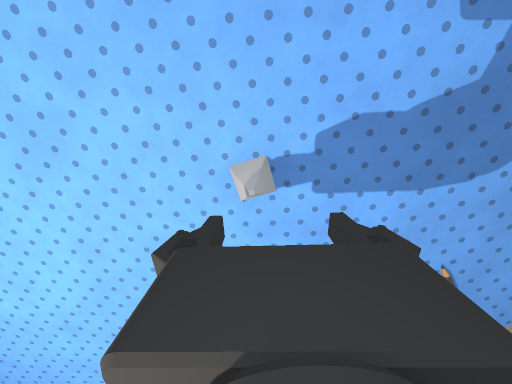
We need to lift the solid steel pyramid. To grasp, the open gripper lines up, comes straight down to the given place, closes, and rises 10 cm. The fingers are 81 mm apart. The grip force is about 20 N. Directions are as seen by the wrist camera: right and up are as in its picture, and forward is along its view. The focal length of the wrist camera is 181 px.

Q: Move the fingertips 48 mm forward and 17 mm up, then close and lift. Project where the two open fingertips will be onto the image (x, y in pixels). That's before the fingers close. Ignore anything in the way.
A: (232, 201) and (310, 199)

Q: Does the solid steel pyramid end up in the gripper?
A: No.

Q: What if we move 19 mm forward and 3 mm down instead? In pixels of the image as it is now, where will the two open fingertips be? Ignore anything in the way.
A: (227, 225) and (319, 222)

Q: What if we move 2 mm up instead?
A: (223, 224) and (328, 221)

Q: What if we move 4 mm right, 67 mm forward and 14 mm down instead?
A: (237, 227) and (308, 226)

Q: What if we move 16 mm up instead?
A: (223, 205) and (328, 202)

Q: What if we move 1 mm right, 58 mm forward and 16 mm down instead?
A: (233, 230) and (308, 228)

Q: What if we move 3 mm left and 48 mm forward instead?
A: (229, 217) and (306, 215)
